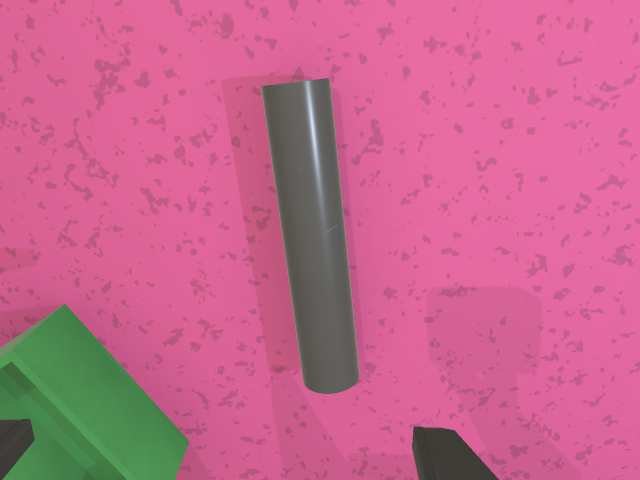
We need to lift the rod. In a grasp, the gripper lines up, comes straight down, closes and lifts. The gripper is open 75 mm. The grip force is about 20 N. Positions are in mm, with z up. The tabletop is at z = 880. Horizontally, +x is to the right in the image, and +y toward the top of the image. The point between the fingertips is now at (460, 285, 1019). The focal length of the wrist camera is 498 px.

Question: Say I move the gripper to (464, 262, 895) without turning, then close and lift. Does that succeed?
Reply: Yes.

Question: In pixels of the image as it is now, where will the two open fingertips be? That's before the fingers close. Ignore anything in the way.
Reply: (209, 283) and (376, 286)

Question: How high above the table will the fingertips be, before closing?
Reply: 15 mm

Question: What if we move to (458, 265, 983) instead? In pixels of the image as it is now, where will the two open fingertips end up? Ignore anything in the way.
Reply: (113, 400) and (382, 405)

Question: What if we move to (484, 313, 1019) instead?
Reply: (137, 301) and (558, 307)
